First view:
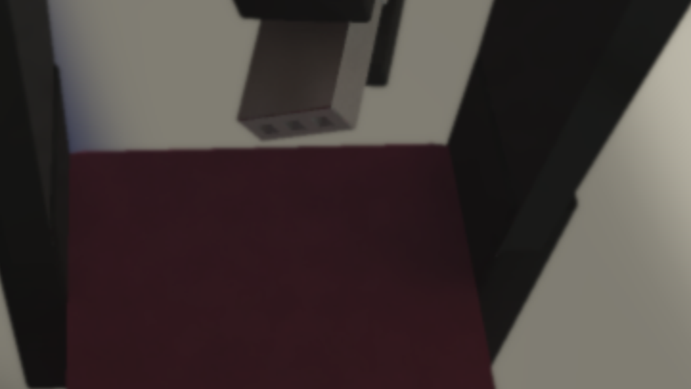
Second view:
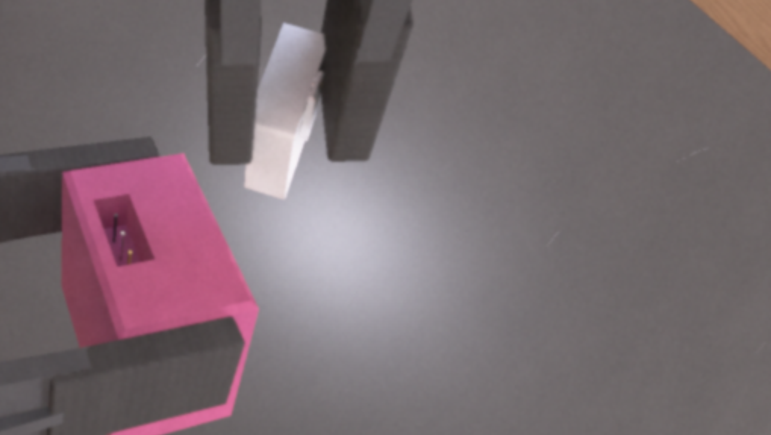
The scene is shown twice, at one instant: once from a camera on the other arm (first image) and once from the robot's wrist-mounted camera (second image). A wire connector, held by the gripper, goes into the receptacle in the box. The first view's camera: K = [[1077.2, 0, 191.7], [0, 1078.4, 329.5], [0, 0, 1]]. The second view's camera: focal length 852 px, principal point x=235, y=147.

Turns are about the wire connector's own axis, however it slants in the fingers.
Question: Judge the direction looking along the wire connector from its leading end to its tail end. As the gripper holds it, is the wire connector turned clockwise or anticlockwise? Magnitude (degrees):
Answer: anticlockwise, 21 deg
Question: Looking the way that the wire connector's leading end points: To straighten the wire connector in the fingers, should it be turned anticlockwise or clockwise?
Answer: anticlockwise
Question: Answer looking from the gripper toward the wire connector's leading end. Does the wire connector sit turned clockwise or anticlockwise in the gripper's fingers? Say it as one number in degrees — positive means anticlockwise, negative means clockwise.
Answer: -21
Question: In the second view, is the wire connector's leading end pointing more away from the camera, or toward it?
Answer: away
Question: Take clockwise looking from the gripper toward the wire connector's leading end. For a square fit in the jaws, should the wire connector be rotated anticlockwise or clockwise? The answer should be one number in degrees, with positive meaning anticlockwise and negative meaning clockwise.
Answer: +21
